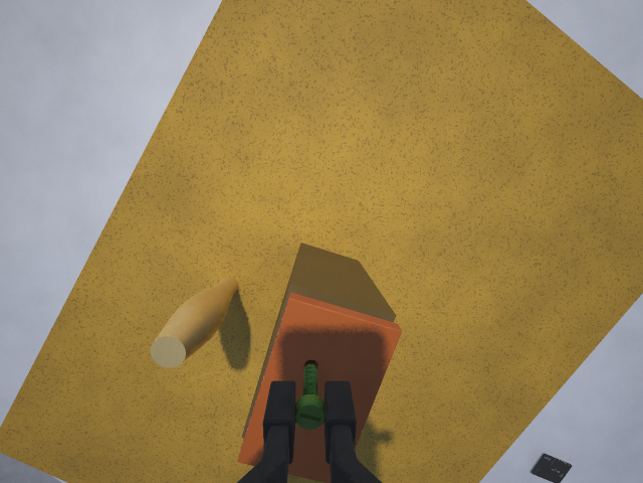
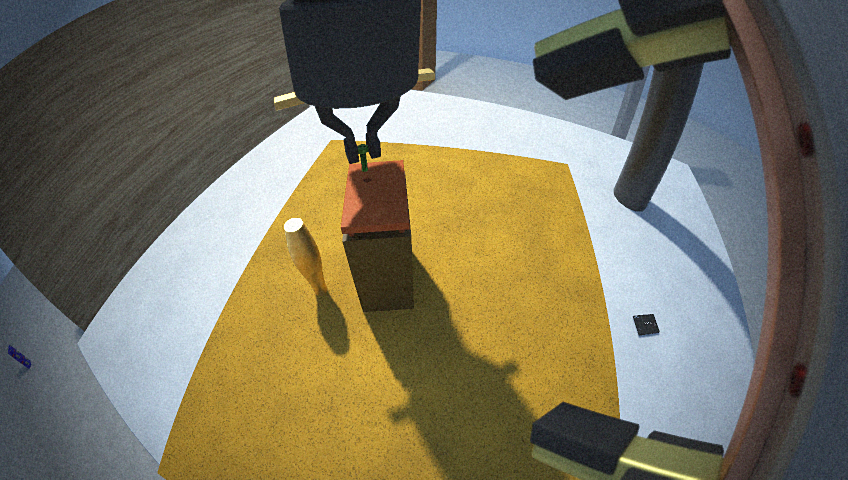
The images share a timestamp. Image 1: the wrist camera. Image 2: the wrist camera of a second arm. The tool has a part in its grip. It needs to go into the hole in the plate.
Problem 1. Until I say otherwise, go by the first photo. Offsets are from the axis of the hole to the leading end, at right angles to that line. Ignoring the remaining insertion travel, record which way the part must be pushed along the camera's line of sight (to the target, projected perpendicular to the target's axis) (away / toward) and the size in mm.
Away, 3.8 mm
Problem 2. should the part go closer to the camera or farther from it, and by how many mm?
farther from the camera, 3.8 mm
